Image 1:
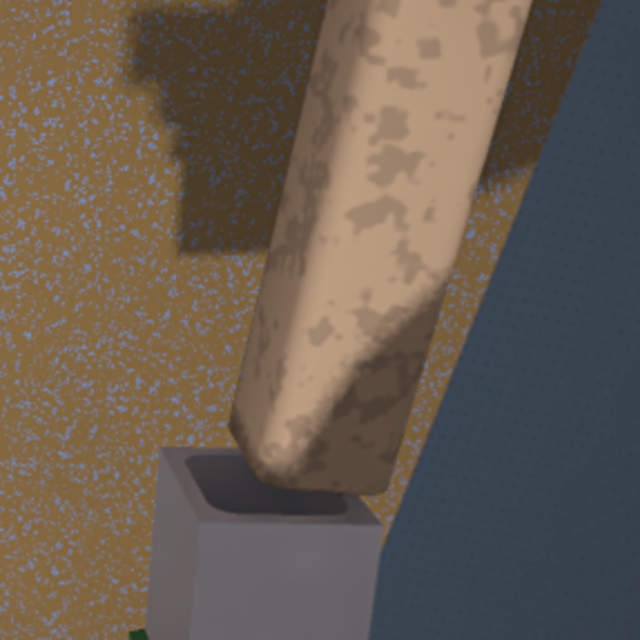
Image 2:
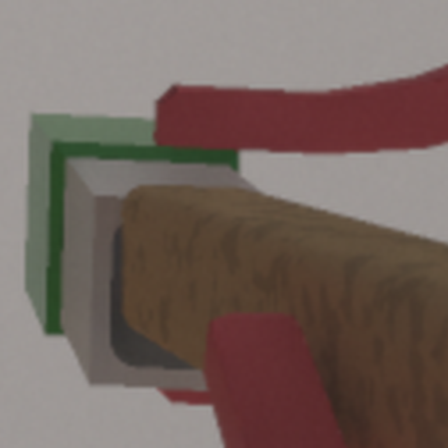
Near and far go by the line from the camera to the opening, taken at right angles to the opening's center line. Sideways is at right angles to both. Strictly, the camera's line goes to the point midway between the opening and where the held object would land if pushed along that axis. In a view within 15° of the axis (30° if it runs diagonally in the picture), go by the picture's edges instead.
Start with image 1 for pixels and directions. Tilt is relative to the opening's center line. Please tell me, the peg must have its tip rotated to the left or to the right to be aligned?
To the right.
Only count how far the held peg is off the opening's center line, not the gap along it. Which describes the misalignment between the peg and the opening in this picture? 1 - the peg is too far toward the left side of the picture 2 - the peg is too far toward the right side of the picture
2
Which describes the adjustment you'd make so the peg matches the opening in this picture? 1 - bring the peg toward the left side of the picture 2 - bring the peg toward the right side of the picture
1
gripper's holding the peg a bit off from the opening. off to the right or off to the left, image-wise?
to the right
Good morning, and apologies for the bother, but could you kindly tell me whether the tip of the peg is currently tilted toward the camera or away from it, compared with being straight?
Away
